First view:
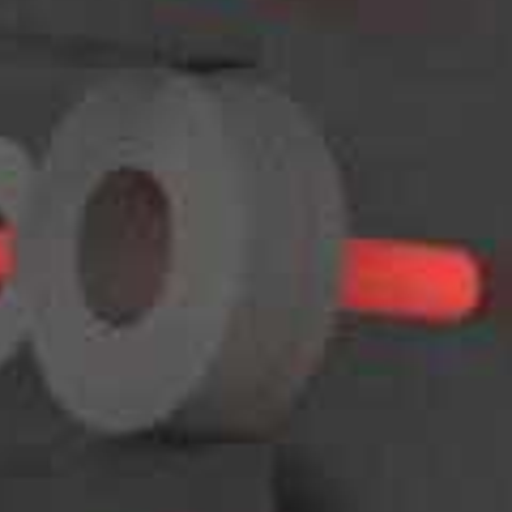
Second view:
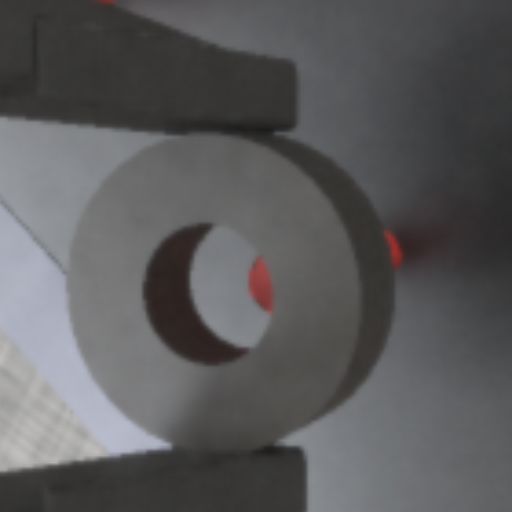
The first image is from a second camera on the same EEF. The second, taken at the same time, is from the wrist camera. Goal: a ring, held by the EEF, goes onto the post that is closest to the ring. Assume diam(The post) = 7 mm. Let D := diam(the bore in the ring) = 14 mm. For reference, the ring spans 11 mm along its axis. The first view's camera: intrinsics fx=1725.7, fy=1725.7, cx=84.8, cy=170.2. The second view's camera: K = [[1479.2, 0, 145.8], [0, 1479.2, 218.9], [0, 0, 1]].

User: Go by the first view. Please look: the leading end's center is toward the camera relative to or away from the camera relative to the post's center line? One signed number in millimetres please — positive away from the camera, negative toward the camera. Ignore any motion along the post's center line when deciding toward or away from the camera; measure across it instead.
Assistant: -2.9
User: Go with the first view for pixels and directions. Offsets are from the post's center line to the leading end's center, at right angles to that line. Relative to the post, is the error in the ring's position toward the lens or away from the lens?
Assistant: Toward the lens
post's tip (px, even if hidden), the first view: (205, 257)
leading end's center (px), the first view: (224, 258)
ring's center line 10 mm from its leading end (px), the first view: (135, 248)
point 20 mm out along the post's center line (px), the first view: (21, 237)
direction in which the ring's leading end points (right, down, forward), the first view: [0.81, 0.11, 0.57]
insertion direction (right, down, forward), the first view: [0.82, 0.11, 0.57]
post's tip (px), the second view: (277, 282)
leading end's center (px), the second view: (250, 282)
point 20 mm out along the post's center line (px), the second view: (197, 305)
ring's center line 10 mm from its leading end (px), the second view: (212, 293)
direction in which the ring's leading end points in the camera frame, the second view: [0.45, -0.07, 0.89]
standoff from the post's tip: 0.2 mm
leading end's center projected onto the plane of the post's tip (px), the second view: (251, 282)
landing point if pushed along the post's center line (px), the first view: (226, 258)
